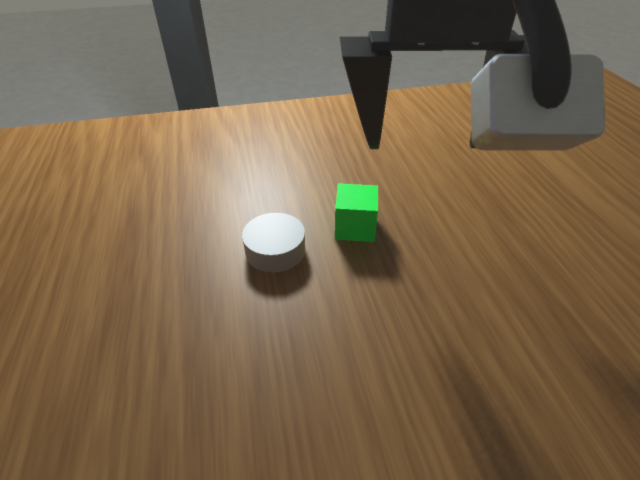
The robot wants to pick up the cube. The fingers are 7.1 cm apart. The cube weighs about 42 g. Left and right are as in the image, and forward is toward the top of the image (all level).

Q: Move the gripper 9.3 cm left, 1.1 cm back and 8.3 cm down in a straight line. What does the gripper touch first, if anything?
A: The cube
